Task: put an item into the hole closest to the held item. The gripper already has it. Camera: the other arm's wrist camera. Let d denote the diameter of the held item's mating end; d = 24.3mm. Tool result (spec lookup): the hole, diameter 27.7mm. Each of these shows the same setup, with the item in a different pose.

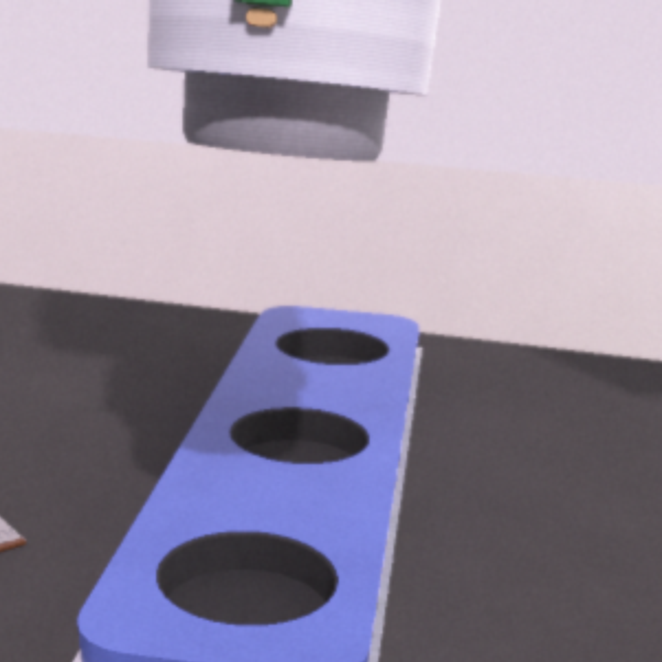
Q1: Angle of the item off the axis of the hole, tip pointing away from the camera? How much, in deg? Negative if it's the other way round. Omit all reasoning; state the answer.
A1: -6

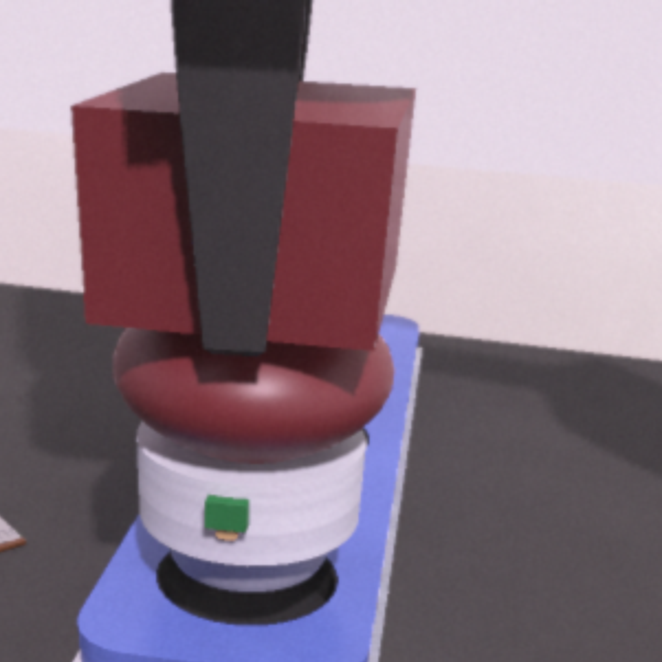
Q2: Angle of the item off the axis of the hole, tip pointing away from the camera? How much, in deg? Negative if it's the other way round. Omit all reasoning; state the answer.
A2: 0

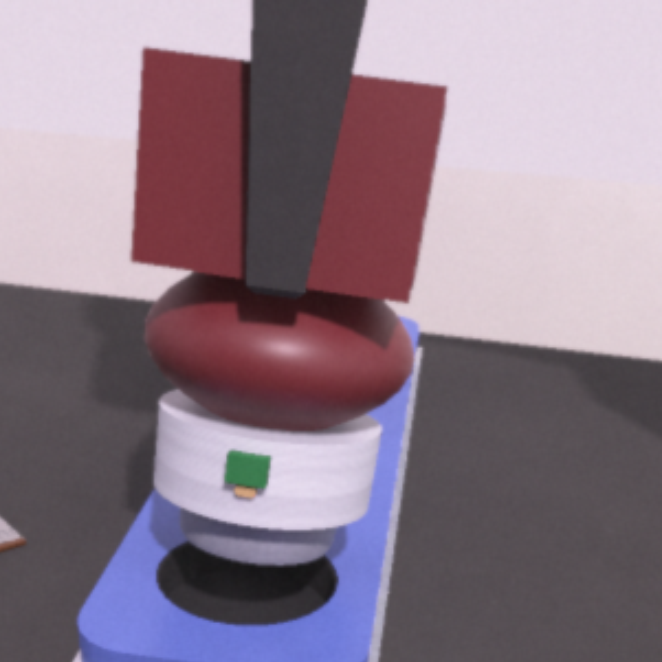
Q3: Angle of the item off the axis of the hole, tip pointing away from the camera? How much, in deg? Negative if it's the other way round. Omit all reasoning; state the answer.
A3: -9

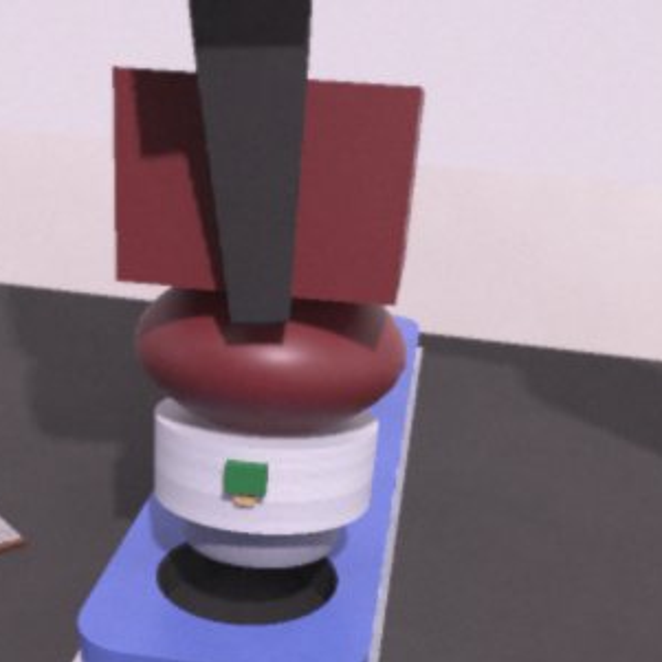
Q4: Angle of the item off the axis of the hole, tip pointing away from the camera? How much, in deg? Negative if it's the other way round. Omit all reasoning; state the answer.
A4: -6

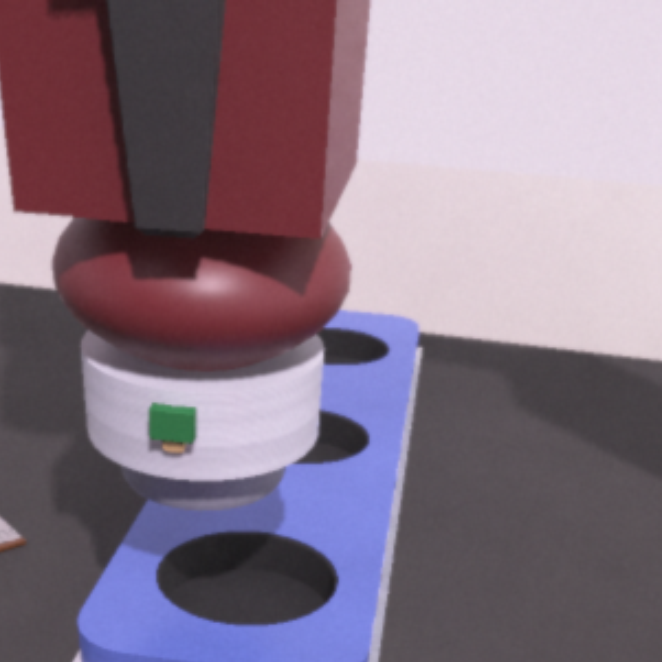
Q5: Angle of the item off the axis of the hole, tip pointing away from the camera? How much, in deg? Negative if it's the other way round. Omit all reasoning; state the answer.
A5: 2

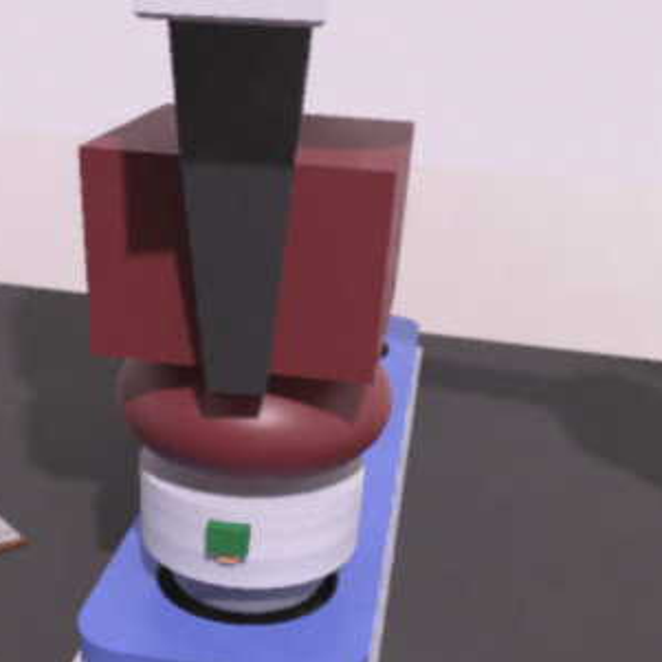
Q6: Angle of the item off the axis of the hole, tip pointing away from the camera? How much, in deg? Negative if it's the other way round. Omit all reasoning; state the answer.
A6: 0

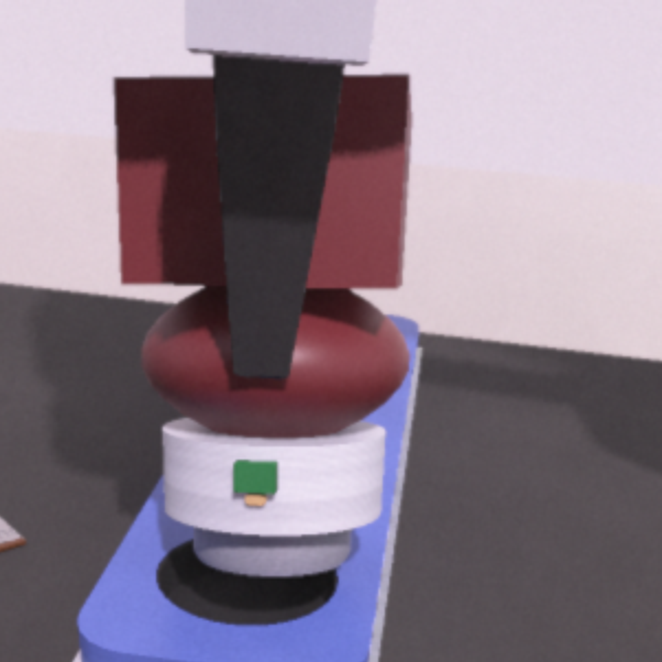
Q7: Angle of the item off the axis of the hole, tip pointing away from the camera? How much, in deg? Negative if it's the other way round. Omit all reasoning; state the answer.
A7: -14
